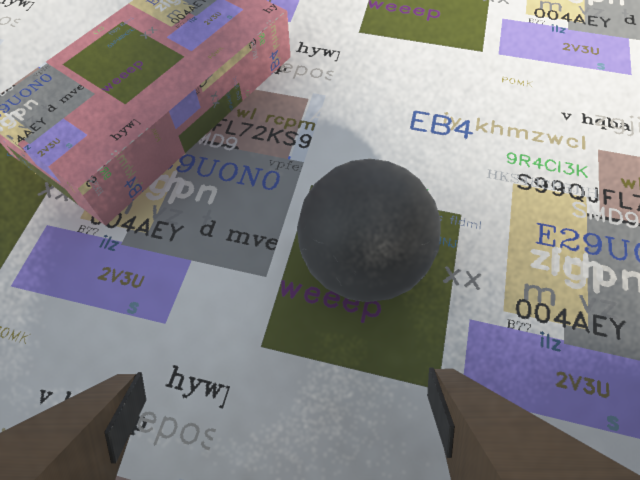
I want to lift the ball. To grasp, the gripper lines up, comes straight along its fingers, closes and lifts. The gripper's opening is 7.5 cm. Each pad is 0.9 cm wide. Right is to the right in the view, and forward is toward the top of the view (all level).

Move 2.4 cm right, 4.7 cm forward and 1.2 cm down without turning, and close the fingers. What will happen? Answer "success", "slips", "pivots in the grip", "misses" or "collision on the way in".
success
